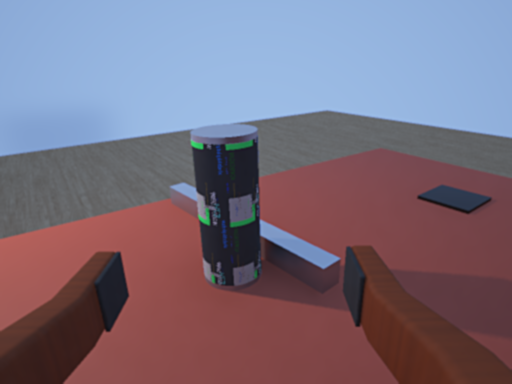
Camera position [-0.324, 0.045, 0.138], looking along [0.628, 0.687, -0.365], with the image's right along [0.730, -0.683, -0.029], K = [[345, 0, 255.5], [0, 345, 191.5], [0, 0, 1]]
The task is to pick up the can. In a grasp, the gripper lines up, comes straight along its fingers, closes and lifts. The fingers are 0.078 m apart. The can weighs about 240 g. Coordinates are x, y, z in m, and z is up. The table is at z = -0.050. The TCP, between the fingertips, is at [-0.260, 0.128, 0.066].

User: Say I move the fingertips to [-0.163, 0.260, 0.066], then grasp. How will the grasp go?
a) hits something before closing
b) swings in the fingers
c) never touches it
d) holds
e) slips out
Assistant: d

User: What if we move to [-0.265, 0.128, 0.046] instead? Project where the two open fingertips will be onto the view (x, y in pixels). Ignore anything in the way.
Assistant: [121, 326] and [332, 322]

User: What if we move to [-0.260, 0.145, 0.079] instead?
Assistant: [100, 226] and [307, 221]

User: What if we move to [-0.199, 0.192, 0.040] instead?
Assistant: [183, 225] and [308, 222]

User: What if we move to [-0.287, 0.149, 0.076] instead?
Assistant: [18, 256] and [247, 251]

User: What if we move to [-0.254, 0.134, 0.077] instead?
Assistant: [128, 234] and [339, 229]
